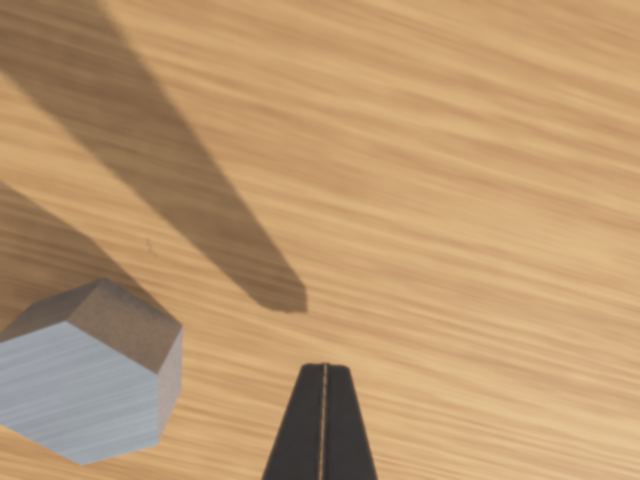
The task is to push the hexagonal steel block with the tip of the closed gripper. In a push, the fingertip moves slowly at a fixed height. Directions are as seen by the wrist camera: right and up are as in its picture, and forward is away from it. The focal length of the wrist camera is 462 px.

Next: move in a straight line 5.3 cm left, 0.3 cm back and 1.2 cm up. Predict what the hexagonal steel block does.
It slides, and turns counterclockwise by about 45° (seen from above).
